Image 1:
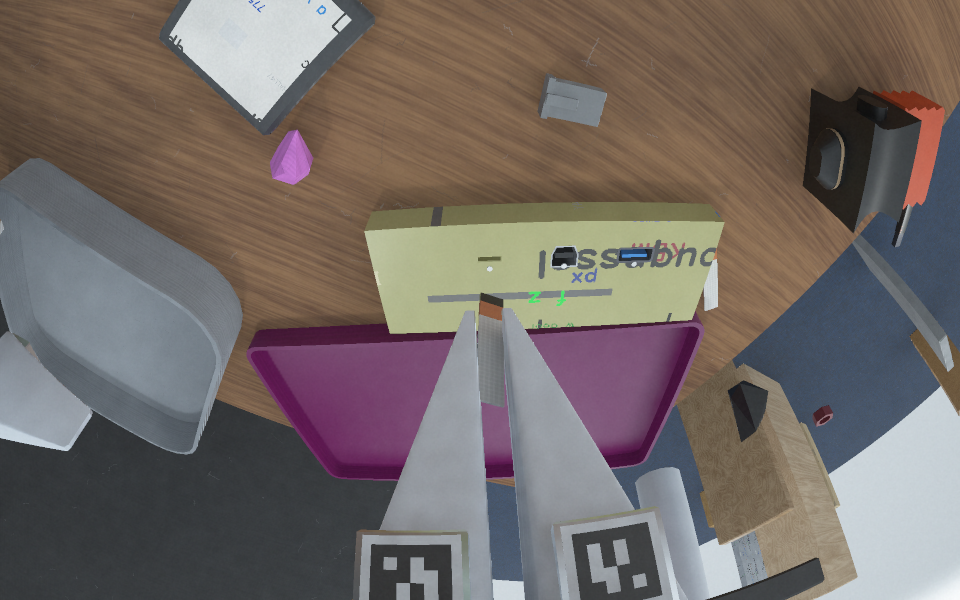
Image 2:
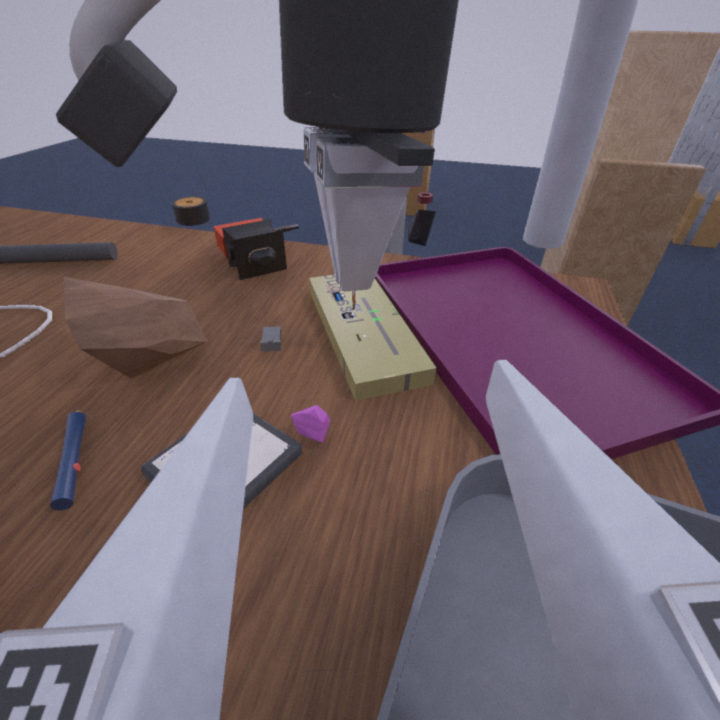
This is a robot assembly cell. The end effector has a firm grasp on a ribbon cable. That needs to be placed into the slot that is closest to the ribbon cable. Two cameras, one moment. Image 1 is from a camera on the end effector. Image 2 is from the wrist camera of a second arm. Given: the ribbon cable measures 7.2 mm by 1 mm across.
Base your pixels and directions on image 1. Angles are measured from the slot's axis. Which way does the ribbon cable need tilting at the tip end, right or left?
Left
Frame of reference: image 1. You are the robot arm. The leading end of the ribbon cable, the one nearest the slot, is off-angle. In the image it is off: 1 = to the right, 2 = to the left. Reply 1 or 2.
1
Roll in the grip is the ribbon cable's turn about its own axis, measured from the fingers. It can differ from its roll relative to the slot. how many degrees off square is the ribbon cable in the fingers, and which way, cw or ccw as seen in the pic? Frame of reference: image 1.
23° cw
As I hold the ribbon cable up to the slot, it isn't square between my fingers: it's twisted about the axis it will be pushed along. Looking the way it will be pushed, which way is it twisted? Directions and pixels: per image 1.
Clockwise
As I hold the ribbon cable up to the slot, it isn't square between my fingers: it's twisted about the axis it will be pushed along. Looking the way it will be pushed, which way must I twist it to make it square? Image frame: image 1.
Counterclockwise
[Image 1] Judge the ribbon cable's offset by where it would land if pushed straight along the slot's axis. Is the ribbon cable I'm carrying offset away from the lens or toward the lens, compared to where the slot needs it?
It's offset toward the lens.
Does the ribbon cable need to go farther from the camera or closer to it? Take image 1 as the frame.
Farther from the camera, by 2.8 mm.
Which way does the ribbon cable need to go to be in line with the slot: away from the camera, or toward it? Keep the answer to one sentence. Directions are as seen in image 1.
It needs to go away from the camera.
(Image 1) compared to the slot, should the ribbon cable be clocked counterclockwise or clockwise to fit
counterclockwise
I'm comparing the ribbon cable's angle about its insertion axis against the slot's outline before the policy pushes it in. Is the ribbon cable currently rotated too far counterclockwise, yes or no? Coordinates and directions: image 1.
No.
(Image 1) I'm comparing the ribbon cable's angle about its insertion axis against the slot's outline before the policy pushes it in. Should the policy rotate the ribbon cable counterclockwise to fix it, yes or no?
Yes.
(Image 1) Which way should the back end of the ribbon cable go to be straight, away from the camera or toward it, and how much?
Away from the camera, 4 degrees.
